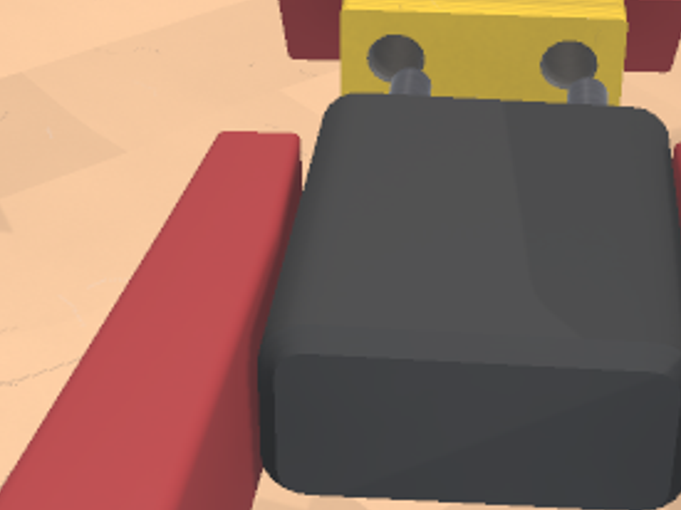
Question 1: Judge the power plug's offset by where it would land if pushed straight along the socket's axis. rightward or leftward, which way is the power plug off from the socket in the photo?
rightward
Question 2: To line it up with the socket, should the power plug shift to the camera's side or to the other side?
the camera's side
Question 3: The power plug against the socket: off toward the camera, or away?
away
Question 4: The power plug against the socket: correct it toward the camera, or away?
toward the camera
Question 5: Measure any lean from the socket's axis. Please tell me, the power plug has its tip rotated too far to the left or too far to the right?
Too far to the right.
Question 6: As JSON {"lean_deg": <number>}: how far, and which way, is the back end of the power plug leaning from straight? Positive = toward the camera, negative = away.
{"lean_deg": 2}
